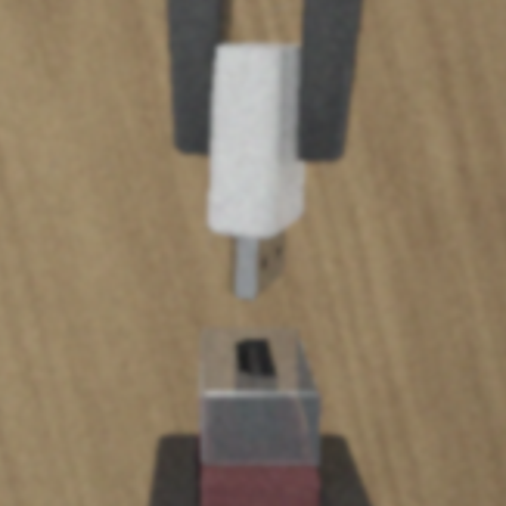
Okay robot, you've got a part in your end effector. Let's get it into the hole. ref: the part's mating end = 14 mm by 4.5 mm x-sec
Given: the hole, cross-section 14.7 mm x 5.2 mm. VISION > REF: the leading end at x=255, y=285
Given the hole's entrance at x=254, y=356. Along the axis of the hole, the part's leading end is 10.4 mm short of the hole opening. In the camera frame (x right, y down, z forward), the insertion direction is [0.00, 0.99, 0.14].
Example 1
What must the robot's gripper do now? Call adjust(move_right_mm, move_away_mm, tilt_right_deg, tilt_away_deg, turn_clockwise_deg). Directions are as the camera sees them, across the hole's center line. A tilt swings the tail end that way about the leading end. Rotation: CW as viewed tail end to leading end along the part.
adjust(0.0, -0.1, -1, -1, -22)
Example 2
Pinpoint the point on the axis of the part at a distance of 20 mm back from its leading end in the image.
x=260, y=144
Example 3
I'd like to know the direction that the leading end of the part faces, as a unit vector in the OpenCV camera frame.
[-0.02, 0.99, 0.13]
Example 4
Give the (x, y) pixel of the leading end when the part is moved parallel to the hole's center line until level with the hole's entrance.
x=254, y=356
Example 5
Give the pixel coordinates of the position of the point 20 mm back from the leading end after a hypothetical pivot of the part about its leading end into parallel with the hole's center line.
x=256, y=144
